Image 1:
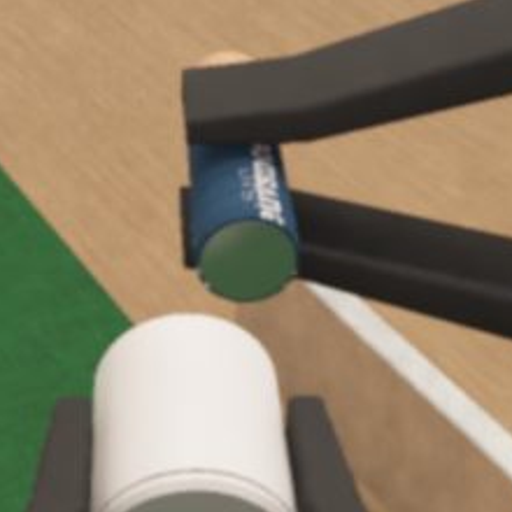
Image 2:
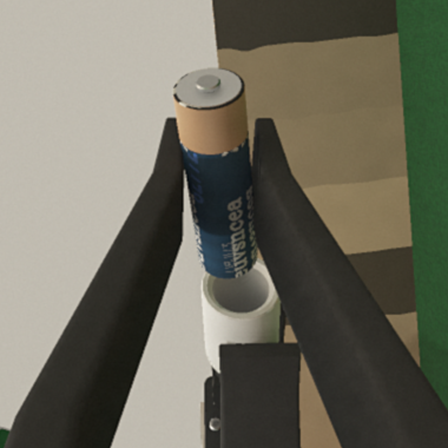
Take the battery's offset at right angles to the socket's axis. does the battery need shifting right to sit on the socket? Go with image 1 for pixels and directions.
no
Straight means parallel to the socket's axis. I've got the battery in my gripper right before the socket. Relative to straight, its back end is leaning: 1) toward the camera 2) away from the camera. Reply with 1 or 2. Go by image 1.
1
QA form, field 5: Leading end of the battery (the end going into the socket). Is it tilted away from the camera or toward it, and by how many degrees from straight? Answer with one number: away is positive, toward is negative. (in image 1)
3°
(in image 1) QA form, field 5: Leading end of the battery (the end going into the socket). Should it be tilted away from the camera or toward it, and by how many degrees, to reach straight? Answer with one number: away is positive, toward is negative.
-3°
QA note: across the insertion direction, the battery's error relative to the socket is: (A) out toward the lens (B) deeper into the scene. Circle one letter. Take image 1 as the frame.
A
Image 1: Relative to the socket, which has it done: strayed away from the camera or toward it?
toward
